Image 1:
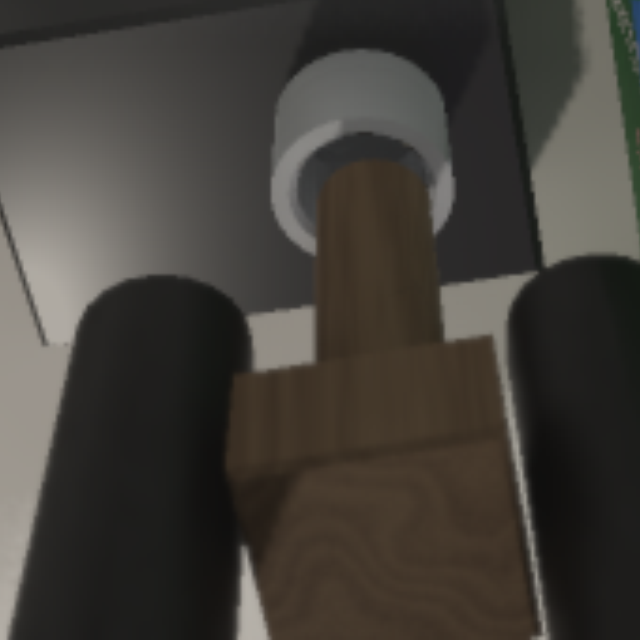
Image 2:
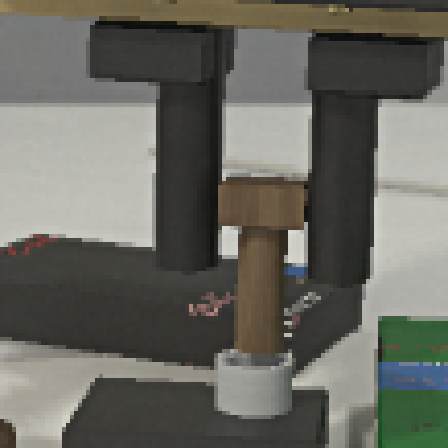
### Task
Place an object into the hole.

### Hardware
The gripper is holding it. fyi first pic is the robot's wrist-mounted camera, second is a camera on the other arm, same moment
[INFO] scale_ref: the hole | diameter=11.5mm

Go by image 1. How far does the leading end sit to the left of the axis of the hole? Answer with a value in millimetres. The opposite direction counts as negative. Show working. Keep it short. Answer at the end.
Leading end at (373, 208), hole at (362, 193)
Gap along the axis ≈ 2.0 mm
Pushed straight in, it lands at (372, 192)
Its miss has a component of 10.3 px to the right
Scale that way ≈ 11.56 px/mm
Offset = 10.3 / 11.56 = 0.9 mm
So: -0.9

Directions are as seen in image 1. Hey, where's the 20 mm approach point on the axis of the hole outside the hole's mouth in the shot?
(368, 376)

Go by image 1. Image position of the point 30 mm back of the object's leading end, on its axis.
(386, 498)

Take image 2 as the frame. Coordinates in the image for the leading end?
(258, 350)

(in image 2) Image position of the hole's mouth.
(254, 359)

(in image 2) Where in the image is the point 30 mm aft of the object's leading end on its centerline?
(264, 204)

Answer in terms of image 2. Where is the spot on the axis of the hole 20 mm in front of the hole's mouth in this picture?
(256, 263)

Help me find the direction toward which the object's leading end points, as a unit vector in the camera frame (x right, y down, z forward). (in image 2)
[-0.06, 1.00, 0.04]

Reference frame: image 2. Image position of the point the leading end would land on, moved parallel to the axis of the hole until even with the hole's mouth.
(258, 359)

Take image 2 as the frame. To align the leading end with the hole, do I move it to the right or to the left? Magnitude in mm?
Left, 0.9 mm

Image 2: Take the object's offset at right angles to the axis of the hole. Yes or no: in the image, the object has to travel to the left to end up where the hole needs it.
Yes
